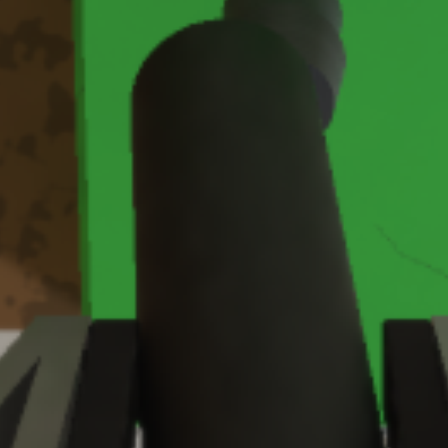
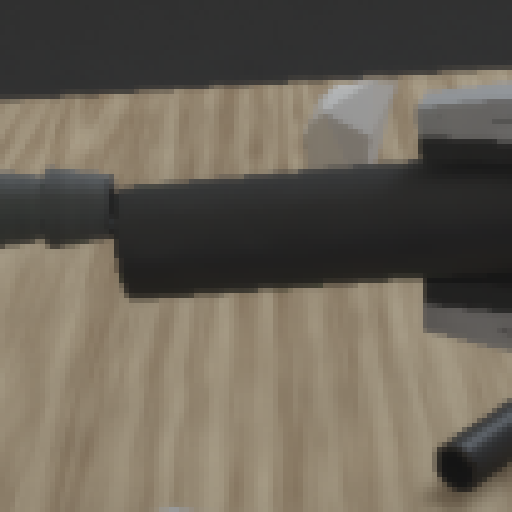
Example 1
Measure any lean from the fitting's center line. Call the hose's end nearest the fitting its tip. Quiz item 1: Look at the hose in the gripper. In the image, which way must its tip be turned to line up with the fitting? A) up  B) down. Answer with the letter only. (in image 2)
A
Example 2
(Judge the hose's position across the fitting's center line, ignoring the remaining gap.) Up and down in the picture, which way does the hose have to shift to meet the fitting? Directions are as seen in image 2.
Up
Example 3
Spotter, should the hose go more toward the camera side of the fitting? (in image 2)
Yes
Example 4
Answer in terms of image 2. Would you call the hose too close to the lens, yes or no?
No
